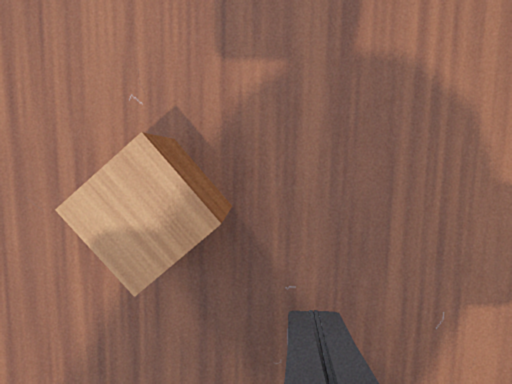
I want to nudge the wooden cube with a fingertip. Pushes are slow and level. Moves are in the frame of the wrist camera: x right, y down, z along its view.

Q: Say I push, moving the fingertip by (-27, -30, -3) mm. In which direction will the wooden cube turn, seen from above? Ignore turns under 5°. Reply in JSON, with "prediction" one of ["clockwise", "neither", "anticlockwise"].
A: {"prediction": "anticlockwise"}

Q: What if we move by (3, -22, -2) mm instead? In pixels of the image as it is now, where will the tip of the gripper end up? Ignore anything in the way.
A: (324, 238)
